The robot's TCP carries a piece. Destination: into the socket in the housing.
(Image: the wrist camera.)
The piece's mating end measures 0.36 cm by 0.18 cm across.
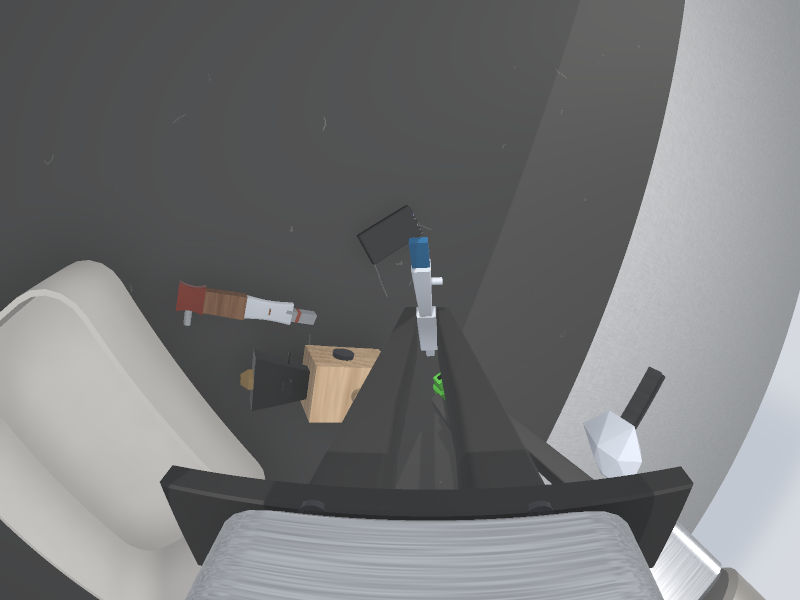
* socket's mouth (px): [441, 376]
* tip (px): [430, 354]
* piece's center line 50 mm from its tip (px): [422, 278]
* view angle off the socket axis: 28 deg
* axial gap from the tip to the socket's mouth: 24.5 mm
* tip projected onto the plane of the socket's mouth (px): [438, 380]

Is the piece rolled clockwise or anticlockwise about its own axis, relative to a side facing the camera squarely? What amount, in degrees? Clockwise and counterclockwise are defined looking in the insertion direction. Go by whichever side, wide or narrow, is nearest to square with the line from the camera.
Can't tell exactly from this view: somewhere between 28 deg clockwise and 8 deg anticlockwise. I'd look again from closer, or from another side.

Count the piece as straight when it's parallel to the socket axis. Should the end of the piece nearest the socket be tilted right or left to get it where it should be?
right

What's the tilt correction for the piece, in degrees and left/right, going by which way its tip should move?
6° right

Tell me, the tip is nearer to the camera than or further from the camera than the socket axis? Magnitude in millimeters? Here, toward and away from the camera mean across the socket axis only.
nearer, 1.5 mm

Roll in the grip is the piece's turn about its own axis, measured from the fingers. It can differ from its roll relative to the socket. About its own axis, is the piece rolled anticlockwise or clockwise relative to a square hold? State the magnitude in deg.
Can't tell exactly from this view: probably between 11 deg clockwise and 25 deg anticlockwise. A closer look or another angle would help.

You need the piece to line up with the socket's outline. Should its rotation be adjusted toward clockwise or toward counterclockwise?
It should be adjusted toward counterclockwise.

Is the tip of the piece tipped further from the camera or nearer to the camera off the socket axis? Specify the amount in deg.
further, 2 deg

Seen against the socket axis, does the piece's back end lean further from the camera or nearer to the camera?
nearer
